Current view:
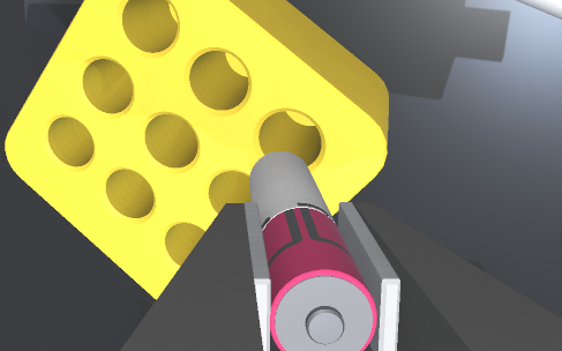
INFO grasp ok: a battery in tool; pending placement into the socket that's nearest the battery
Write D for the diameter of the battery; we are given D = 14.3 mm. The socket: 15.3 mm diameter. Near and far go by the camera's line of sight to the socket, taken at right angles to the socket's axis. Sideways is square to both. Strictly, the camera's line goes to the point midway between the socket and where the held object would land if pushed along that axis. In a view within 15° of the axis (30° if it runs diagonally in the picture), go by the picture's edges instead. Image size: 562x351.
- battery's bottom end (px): (279,180)
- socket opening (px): (288,142)
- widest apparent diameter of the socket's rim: 65 px
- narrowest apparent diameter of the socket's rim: 57 px
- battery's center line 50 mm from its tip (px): (323,321)
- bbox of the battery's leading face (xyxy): [249, 150, 310, 209]
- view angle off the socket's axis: 26.8°
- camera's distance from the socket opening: 12.1 cm
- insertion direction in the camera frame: [0.32, -0.27, 0.91]
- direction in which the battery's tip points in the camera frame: [0.00, -0.14, 0.99]
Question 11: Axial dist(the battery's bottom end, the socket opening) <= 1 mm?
no
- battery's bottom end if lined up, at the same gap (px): (282,154)
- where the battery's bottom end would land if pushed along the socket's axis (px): (285,167)
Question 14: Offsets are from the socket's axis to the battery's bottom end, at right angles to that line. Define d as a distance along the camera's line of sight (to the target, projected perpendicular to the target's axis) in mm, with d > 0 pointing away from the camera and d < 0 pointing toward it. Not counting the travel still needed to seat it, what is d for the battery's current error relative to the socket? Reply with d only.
6.5
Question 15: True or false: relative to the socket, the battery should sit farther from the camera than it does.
False
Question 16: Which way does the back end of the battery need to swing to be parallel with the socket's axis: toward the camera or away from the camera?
away
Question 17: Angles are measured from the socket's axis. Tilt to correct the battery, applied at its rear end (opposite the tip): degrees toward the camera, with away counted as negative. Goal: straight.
-14.3°
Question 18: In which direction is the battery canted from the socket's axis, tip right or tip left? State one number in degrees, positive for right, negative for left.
-14.4
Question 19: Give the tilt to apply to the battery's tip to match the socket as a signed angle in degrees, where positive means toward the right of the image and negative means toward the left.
+14.4°
